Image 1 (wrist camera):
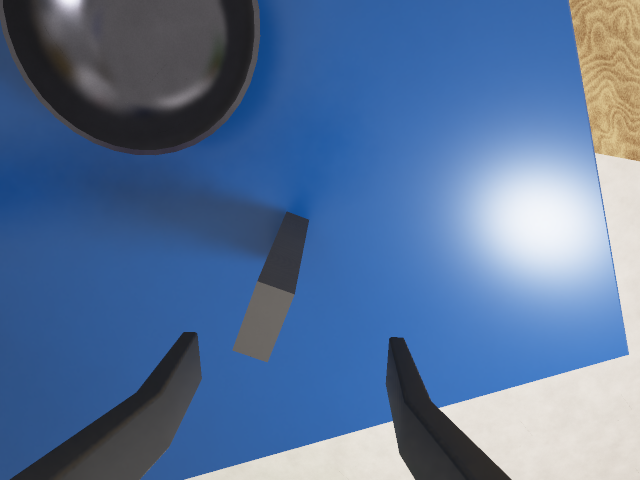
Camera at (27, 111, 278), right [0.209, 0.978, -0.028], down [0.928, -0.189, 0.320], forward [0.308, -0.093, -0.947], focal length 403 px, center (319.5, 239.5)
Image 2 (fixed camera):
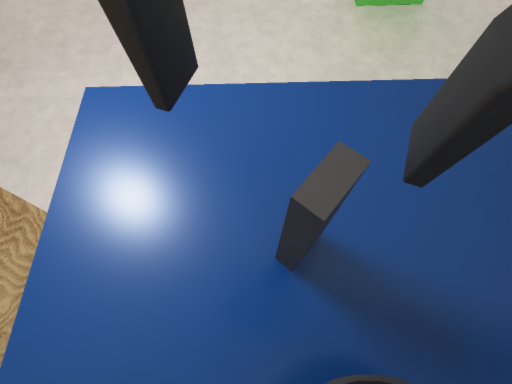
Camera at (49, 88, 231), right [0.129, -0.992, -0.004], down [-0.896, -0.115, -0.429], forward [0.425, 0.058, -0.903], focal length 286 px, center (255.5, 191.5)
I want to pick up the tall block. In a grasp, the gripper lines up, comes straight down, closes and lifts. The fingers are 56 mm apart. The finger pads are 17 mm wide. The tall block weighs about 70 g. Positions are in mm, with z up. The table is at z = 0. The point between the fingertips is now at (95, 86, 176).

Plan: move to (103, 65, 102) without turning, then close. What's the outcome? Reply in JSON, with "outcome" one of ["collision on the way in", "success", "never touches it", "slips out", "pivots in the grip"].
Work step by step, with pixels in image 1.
Open fingertips: (210, 286) and (326, 289)
Their height above the table: 102 mm
Way in: clear.
The fingers overlap it by 17 mm from their tips.
Width at the pads: 22 mm
Once gripped, the pads press on it head-on.
Weight: about 70 g
Center of mass: (279, 270), 11 mm horizontally from the middle of where it's gripped
The pads can hold that.
Answer: {"outcome": "success"}

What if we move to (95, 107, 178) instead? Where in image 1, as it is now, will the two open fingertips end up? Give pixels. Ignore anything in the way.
(269, 349) and (464, 354)

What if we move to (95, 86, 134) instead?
(232, 294) and (373, 297)
